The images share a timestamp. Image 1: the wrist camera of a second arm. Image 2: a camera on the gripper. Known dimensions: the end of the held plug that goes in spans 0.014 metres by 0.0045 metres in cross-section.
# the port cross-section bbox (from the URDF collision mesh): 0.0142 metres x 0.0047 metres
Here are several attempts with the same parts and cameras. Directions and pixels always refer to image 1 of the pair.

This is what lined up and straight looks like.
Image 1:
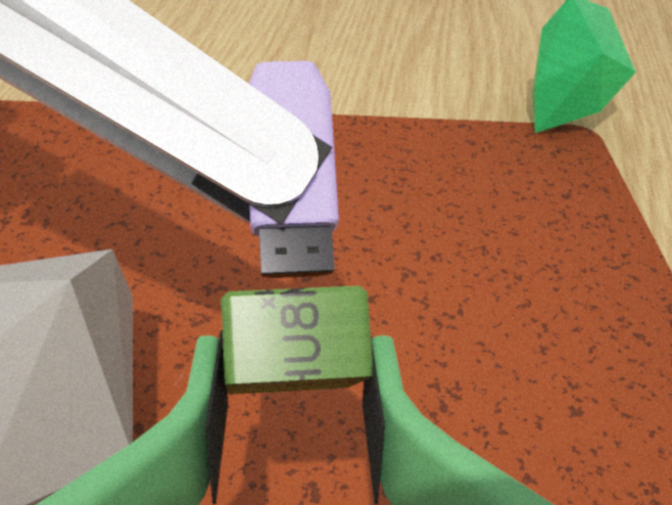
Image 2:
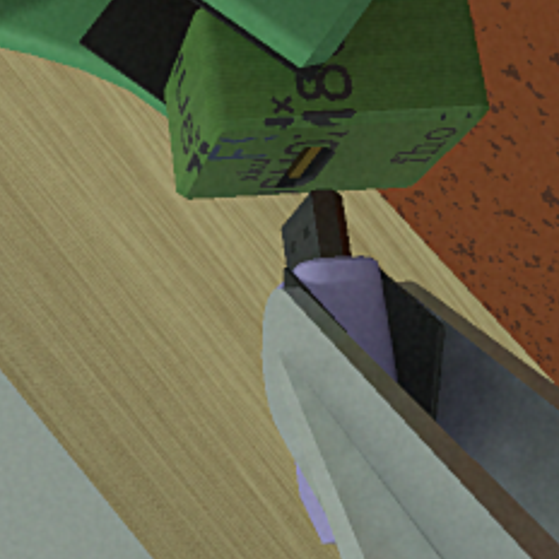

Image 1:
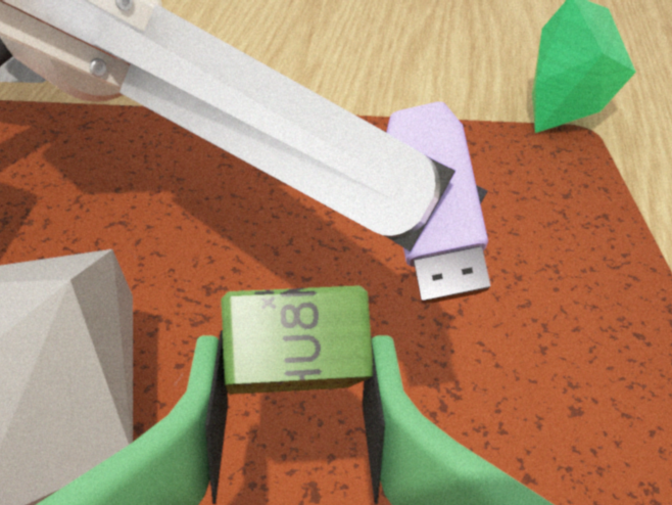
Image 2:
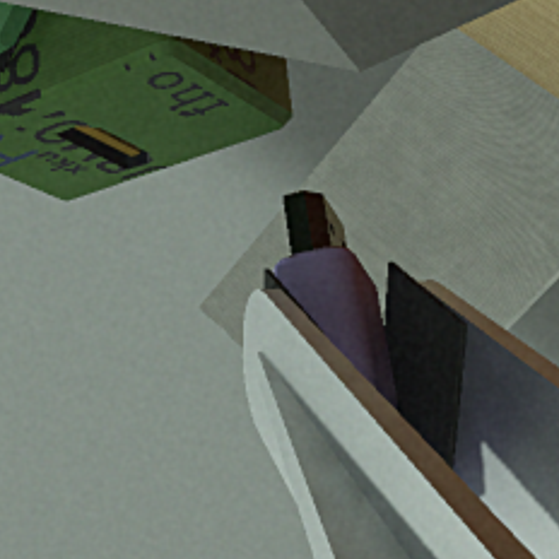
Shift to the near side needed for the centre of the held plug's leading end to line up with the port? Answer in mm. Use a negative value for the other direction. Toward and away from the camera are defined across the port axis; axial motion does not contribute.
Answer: 14.9
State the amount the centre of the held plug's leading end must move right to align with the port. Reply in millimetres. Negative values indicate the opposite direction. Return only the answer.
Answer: -31.2
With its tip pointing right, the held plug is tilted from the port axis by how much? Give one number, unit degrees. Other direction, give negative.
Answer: 7
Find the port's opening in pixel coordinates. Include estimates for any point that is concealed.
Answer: [299, 302]
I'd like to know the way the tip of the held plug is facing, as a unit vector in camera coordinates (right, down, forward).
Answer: [0.16, 0.97, -0.16]

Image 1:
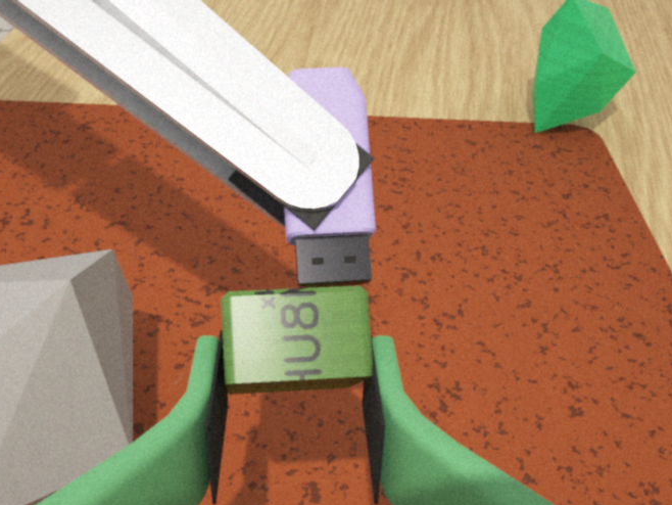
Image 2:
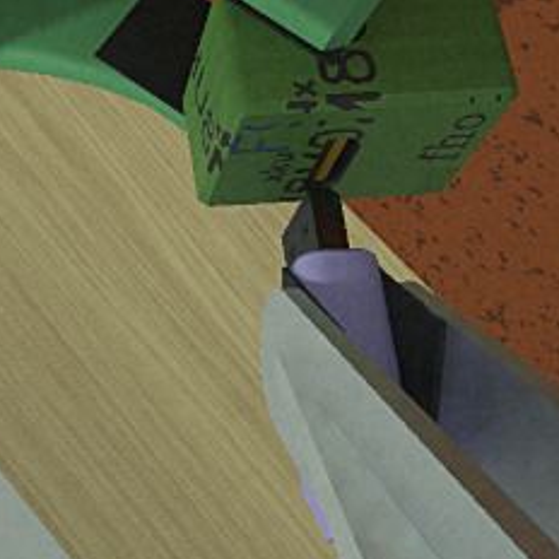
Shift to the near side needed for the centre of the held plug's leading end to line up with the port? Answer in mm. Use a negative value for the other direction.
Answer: -0.5
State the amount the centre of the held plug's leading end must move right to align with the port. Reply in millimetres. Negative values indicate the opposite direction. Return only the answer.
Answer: -6.9
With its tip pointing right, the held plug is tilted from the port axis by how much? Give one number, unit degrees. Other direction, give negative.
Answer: 0
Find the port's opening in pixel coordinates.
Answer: [299, 302]
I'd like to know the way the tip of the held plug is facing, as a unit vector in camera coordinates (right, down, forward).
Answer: [0.07, 1.00, -0.07]
